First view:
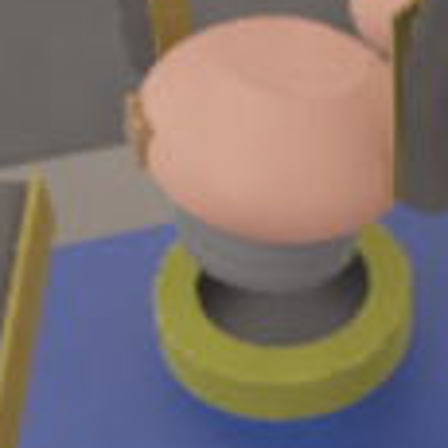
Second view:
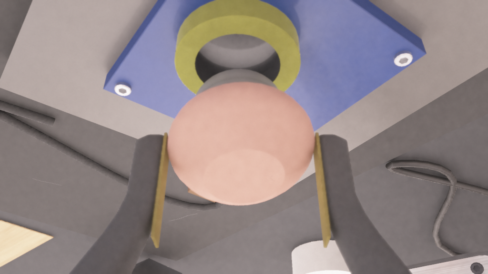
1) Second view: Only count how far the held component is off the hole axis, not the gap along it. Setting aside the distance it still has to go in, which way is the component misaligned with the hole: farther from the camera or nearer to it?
Farther

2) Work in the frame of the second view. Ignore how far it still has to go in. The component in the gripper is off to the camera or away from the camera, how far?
Away from the camera, 3 mm.

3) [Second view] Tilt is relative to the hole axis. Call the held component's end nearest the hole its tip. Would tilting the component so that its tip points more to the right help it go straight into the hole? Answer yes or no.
yes

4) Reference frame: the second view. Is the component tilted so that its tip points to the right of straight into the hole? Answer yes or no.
no

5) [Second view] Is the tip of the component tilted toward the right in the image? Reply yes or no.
no

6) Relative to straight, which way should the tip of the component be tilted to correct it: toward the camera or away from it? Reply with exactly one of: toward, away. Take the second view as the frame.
toward

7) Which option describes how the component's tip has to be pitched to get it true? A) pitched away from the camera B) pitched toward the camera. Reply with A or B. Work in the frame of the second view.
B
